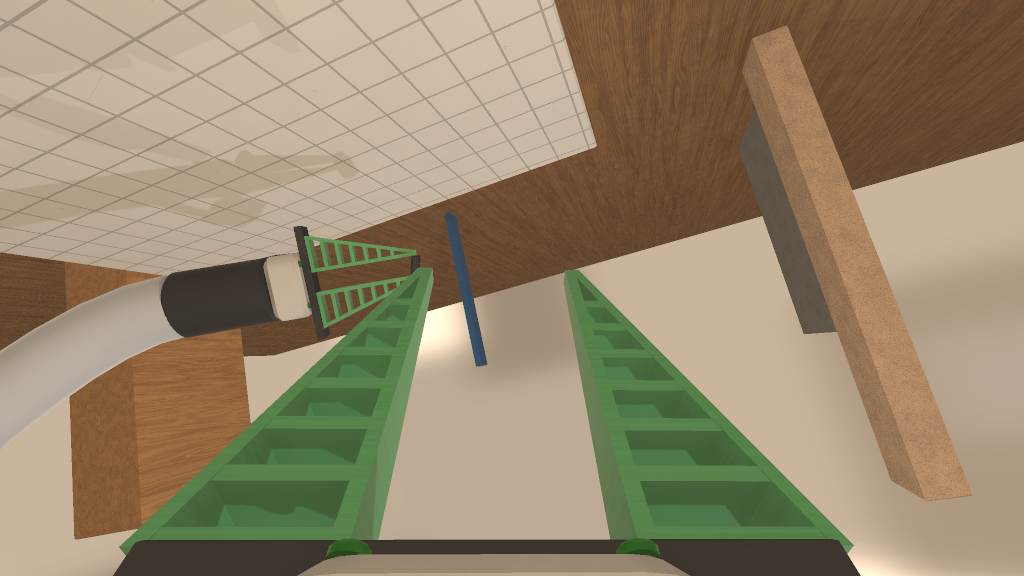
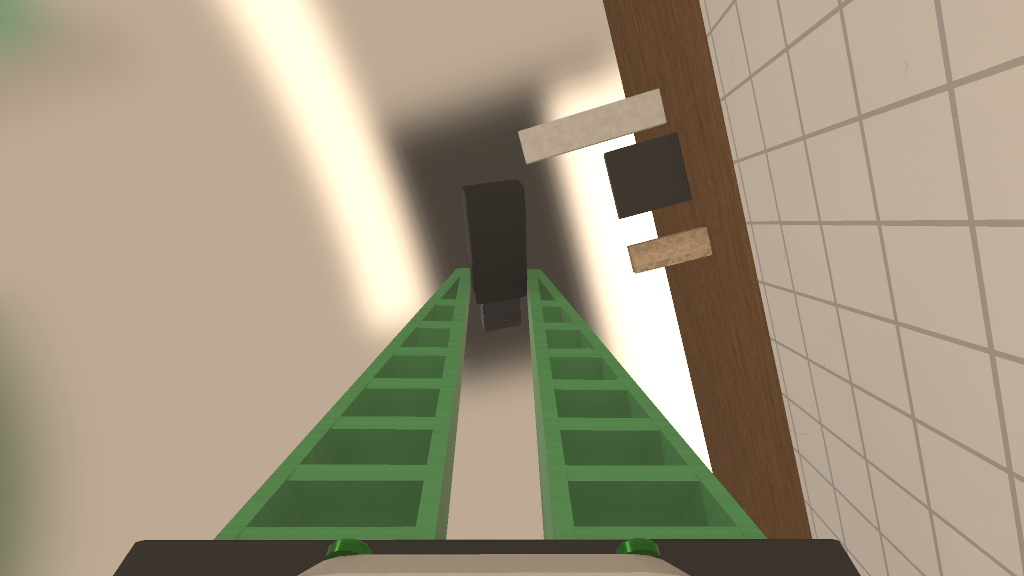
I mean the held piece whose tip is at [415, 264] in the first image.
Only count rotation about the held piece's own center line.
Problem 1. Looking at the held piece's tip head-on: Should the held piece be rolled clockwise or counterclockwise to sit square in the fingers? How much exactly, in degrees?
counterclockwise, 13°
